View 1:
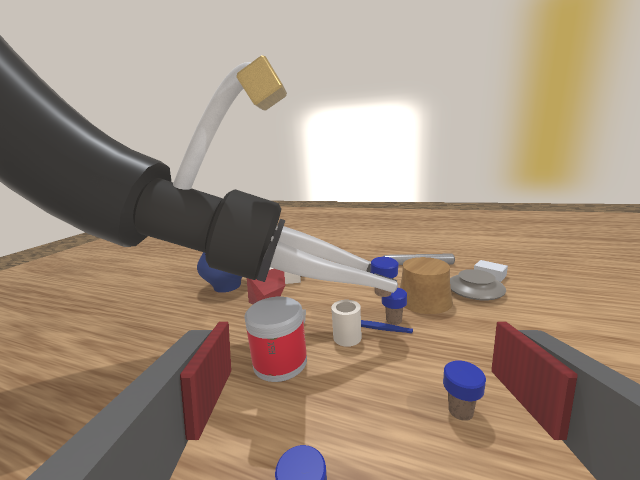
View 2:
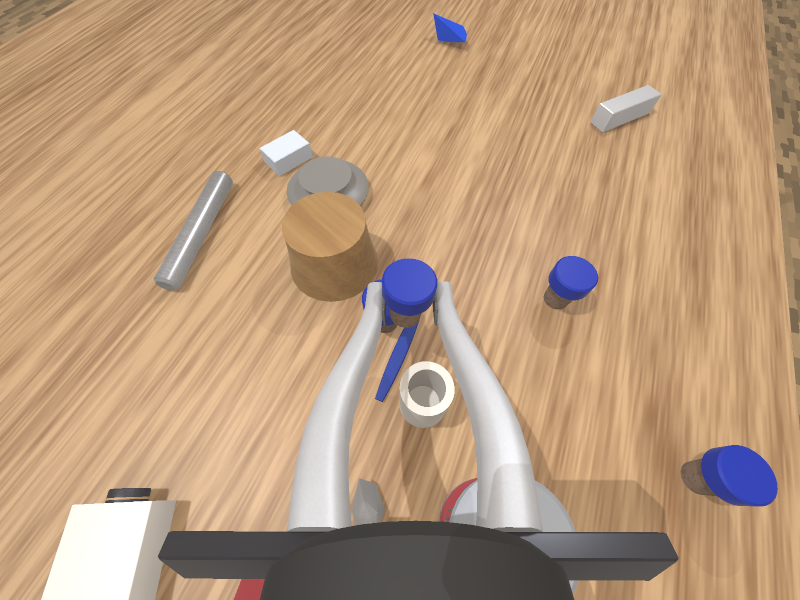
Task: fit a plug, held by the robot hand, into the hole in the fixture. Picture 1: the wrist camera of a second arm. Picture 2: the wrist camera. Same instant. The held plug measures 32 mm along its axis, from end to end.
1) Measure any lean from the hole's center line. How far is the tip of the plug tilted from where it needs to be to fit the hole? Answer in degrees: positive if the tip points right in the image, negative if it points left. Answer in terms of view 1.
-3°
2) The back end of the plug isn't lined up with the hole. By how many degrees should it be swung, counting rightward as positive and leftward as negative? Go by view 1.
-3°
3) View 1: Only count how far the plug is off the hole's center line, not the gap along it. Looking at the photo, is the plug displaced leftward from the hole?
No
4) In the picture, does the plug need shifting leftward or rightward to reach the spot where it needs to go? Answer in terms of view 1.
It needs shifting leftward.
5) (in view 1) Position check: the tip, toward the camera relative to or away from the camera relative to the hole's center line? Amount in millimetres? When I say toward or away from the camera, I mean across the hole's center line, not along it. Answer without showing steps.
Away, 16 mm
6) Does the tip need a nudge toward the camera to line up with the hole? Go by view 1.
Yes
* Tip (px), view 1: (383, 292)
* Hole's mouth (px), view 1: (345, 306)
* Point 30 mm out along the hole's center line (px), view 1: (344, 276)
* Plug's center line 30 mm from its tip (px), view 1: (384, 263)
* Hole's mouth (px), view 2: (427, 387)
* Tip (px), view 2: (405, 314)
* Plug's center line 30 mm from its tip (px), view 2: (409, 281)
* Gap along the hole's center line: 6 mm
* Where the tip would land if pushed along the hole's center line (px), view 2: (405, 319)
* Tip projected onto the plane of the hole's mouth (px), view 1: (383, 298)
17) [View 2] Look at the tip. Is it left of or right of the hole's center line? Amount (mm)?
Left, 15 mm
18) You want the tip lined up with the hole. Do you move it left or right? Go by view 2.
Right
